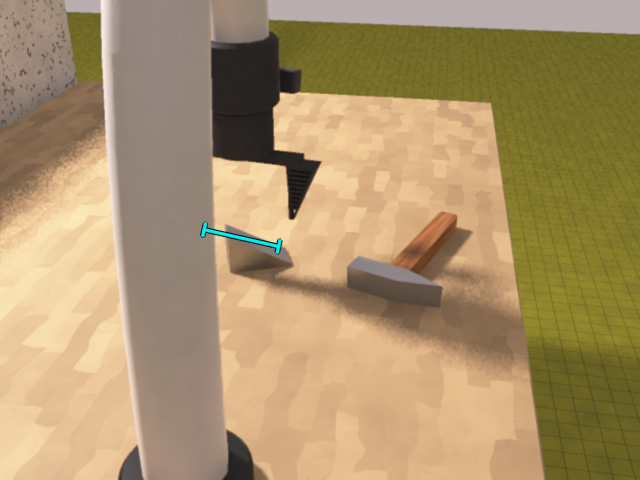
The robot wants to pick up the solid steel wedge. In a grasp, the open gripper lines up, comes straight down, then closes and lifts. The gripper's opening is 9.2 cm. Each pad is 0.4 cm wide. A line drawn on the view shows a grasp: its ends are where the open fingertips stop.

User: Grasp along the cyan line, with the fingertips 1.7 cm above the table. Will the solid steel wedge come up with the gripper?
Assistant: No
